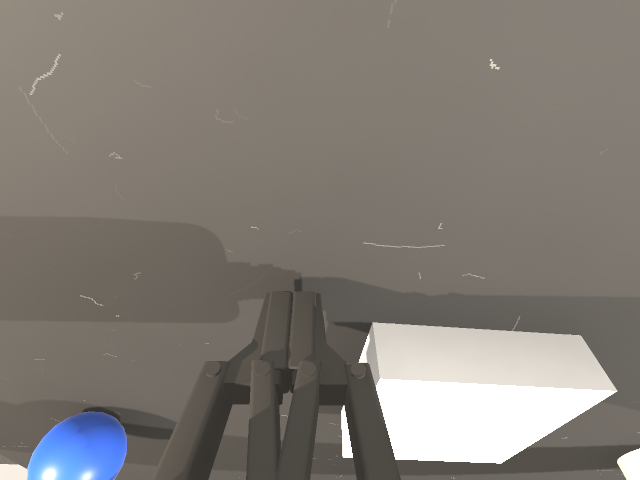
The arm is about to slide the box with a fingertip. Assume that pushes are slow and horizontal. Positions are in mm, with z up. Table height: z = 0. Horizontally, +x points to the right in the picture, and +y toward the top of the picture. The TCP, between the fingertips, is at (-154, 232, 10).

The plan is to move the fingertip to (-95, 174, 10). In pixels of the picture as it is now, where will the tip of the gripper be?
(414, 375)

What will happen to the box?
It slides, and turns clockwise by about 5° (seen from above).

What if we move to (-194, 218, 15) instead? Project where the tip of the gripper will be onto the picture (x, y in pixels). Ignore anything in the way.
(198, 334)
